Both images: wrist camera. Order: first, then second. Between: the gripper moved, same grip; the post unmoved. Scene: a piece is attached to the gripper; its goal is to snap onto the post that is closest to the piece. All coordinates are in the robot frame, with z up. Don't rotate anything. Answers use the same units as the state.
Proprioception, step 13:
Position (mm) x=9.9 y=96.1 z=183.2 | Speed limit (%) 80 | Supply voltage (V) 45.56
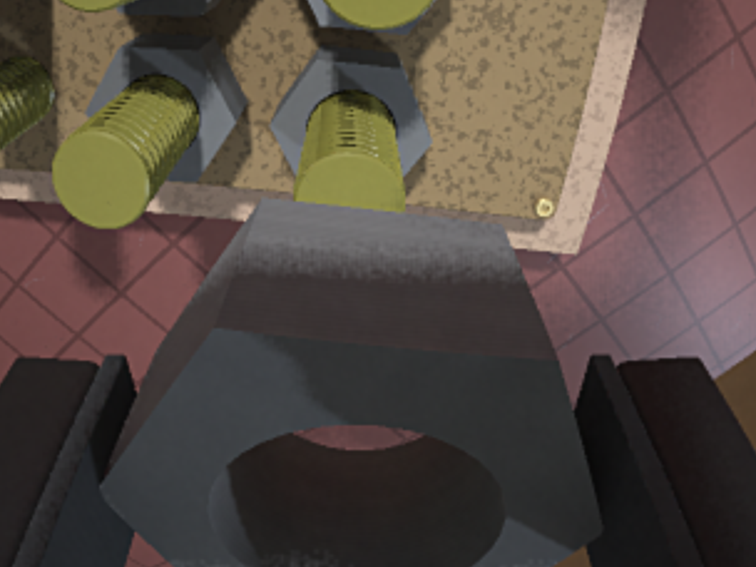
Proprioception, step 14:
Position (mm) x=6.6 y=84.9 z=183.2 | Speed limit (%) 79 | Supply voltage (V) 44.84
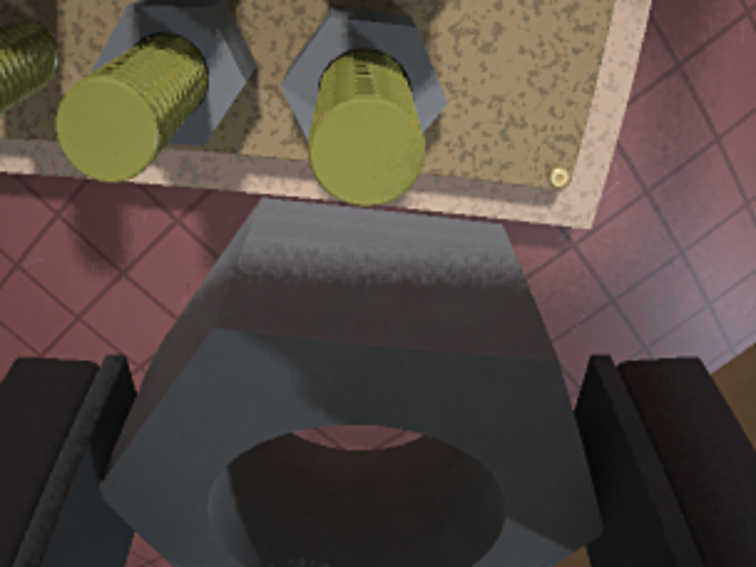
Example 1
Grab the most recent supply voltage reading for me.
44.84 V
